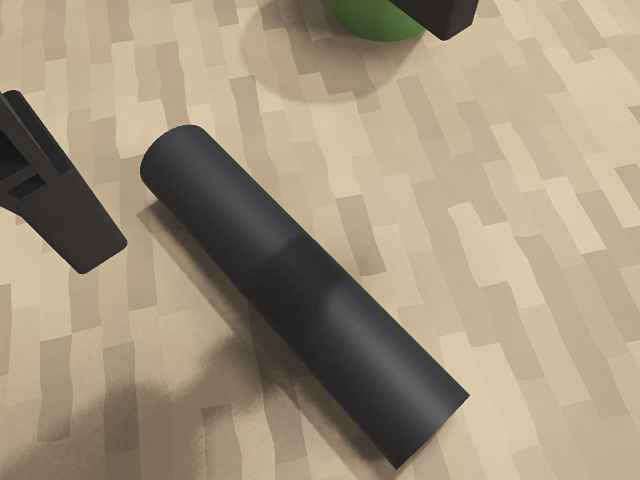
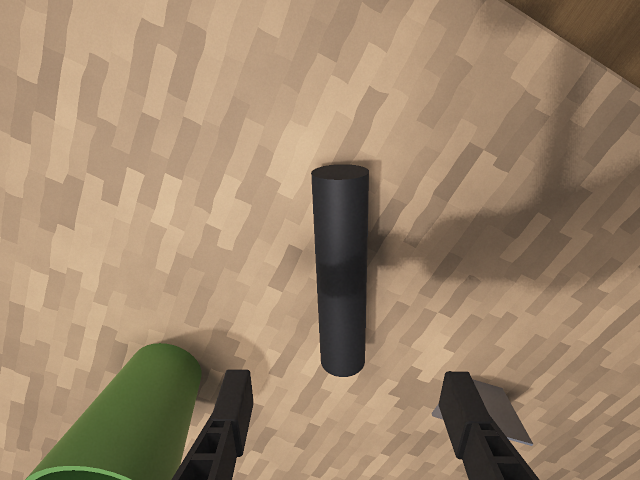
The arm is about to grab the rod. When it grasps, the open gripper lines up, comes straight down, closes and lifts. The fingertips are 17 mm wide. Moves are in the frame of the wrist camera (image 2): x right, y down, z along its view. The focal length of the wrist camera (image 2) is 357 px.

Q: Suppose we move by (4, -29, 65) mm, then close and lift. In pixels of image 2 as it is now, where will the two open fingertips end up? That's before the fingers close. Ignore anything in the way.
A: (279, 292) and (410, 292)

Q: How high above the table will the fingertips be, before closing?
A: 31 mm

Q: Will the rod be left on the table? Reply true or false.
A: true

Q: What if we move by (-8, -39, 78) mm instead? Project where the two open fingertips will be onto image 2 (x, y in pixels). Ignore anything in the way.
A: (263, 274) and (386, 275)

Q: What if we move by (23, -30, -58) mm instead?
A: (299, 361) and (615, 364)

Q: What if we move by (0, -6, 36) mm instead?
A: (265, 346) and (417, 348)

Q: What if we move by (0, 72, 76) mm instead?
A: (276, 451) and (399, 453)

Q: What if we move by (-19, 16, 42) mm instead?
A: (231, 384) and (377, 386)

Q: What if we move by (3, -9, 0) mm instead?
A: (260, 365) and (449, 367)

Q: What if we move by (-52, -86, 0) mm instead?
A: (123, 175) and (312, 176)
